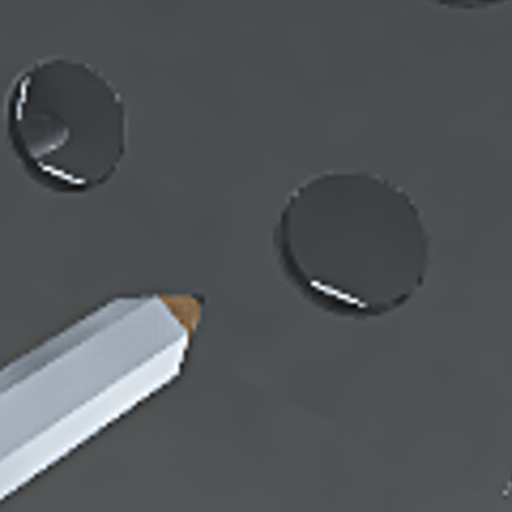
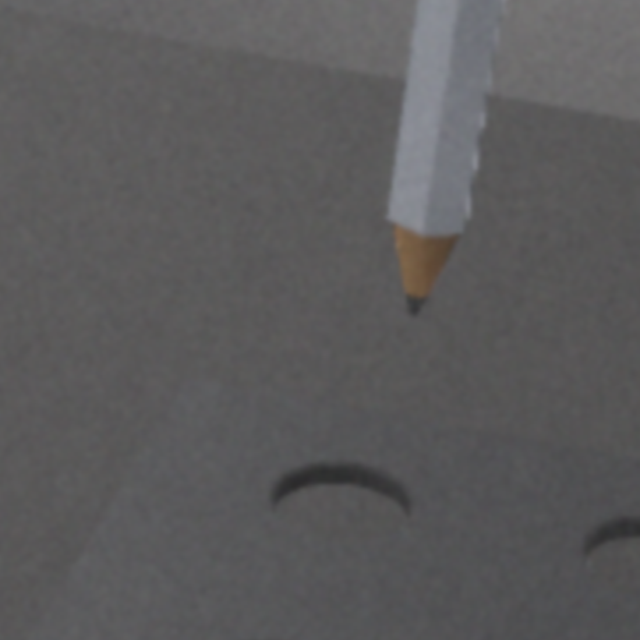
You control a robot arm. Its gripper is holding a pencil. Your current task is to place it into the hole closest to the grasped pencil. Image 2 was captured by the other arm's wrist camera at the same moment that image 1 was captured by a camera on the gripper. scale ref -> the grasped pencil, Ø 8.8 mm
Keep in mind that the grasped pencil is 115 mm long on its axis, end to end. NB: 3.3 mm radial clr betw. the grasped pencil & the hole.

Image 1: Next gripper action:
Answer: Tilt the pencil's tail end 3 deg right, pivoting on its leading end. Move the pencil 0.55 cm right. Then push it straight in.
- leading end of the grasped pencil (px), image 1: (201, 300)
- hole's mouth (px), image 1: (348, 244)
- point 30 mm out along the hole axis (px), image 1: (228, 341)
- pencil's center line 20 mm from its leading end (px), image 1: (93, 371)
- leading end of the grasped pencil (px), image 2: (413, 313)
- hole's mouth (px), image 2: (343, 500)
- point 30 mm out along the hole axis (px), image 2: (364, 251)
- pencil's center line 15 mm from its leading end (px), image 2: (434, 177)
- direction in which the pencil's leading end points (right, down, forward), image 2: [-0.17, 0.81, 0.56]
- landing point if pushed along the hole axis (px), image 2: (393, 506)
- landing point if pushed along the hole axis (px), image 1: (298, 228)
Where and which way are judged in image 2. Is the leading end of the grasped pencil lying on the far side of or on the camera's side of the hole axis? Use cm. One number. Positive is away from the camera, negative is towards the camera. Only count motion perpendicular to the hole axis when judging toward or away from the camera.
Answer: -0.03
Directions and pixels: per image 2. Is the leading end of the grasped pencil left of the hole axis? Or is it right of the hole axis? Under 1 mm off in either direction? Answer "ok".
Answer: right
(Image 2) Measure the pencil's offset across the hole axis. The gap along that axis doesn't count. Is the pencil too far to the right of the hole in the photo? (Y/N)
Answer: Y
